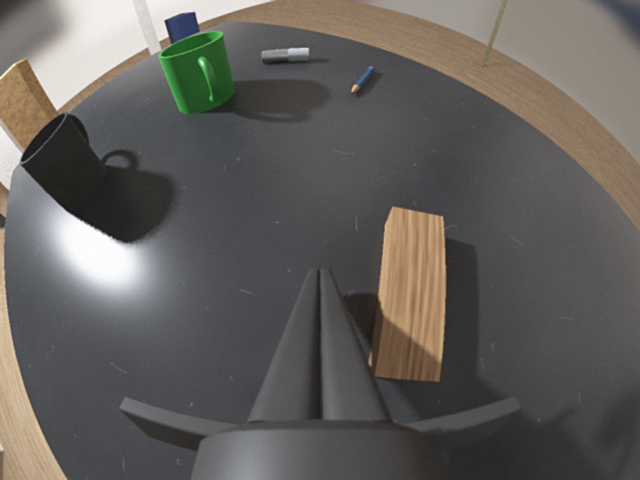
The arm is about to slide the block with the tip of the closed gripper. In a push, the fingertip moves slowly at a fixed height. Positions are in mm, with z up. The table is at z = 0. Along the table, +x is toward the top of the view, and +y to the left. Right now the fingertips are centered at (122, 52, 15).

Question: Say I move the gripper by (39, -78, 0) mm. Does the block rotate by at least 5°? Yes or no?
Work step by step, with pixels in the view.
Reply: The push goes from (319, 274) to (431, 219).
In the view, it goes mostly right.
The center of mass is at (410, 292).
The push's line passes above the center of mass.
Pushing right, above the center of mass, turns it clockwise.
Answer: Yes
